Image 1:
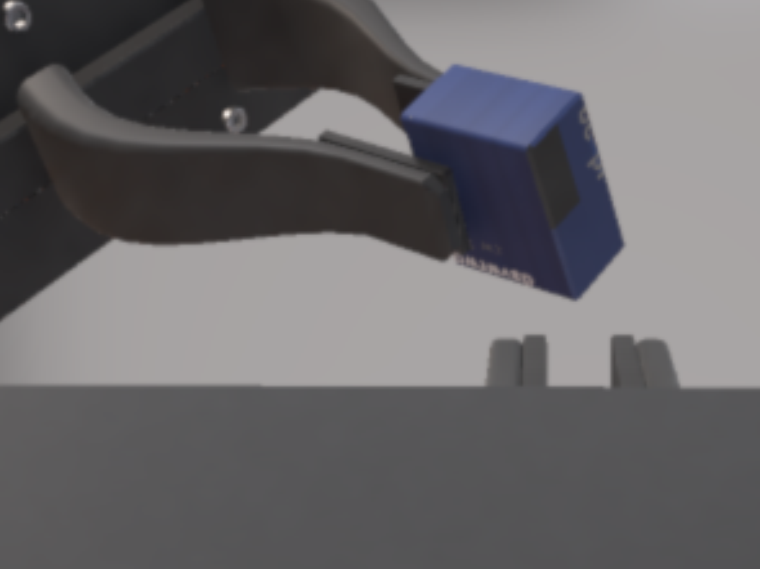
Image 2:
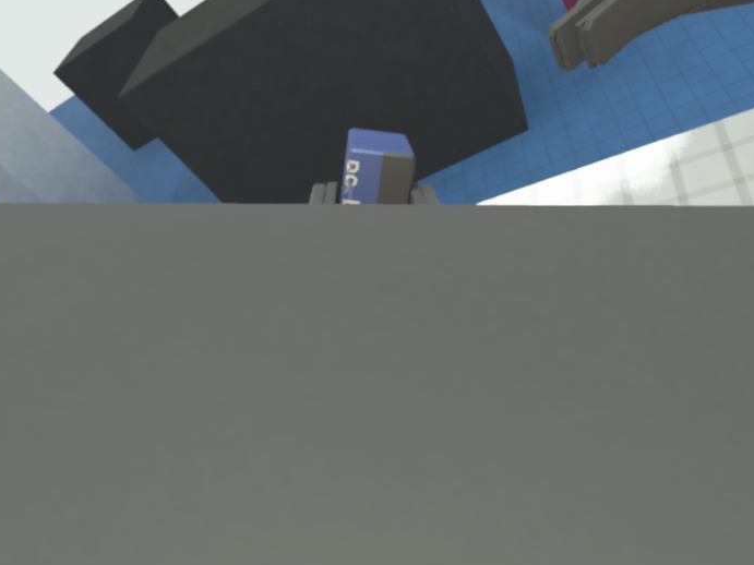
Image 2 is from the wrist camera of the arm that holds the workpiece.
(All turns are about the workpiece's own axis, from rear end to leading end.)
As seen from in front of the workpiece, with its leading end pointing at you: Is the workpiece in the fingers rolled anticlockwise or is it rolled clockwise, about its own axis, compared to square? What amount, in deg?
Anticlockwise, 7°
